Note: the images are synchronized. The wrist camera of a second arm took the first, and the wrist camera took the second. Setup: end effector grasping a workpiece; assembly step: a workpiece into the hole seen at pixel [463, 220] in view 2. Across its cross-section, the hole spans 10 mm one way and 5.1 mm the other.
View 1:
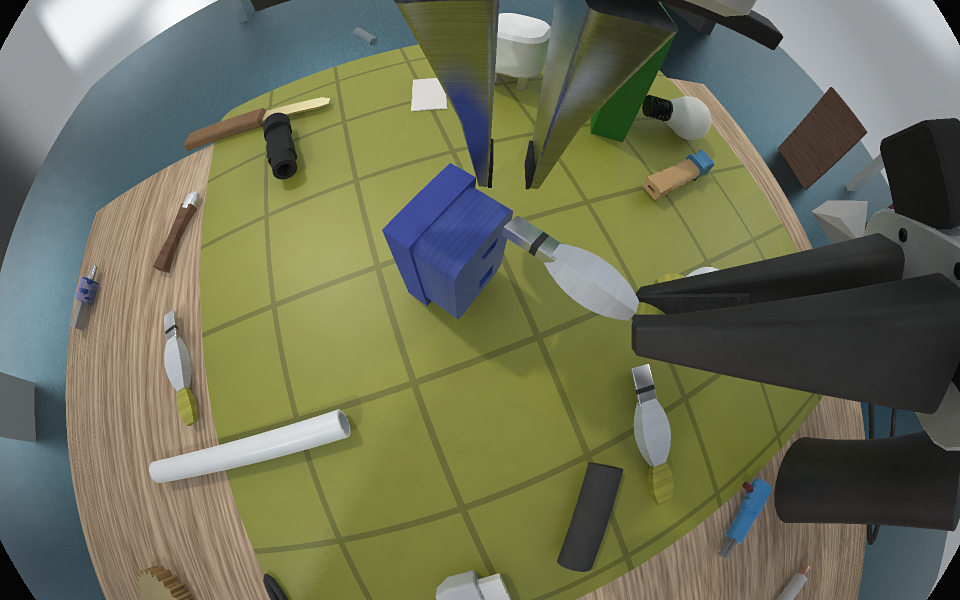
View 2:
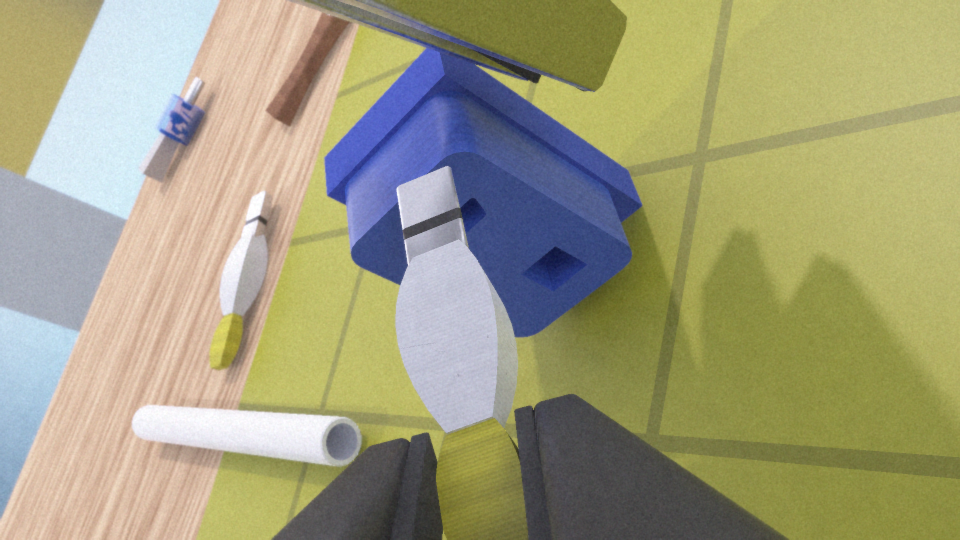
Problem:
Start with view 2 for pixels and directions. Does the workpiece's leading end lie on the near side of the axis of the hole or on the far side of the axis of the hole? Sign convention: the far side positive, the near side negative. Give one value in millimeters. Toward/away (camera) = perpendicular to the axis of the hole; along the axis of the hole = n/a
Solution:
-12.5

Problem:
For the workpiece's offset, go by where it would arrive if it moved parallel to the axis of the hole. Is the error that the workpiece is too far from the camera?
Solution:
No

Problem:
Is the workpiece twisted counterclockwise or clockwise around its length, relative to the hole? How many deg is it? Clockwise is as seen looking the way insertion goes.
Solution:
26 degrees clockwise

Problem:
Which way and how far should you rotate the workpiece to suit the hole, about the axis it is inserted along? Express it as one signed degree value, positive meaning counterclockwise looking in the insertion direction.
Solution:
+26°
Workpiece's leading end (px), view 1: [508, 225]
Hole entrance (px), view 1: [489, 249]
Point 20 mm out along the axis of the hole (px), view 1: [539, 282]
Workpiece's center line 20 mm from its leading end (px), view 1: [562, 261]
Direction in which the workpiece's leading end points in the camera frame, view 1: [-0.81, -0.56, 0.17]
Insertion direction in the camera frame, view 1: [-0.81, -0.56, 0.17]
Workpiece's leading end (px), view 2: [428, 185]
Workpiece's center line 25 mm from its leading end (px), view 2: [450, 302]
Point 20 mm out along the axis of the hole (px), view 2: [482, 307]
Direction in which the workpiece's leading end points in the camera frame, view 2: [-0.17, -0.73, 0.66]
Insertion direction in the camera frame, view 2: [-0.16, -0.74, 0.66]
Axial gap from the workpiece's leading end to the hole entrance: 2.9 mm
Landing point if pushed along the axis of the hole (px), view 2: [425, 173]
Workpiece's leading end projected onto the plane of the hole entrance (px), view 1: [501, 221]

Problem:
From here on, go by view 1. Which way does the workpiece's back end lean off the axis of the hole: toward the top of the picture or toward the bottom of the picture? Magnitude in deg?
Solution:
0 degrees

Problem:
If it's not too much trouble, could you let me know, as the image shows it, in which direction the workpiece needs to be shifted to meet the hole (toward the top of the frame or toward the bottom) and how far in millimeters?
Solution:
Toward the bottom of the frame, 9.9 mm
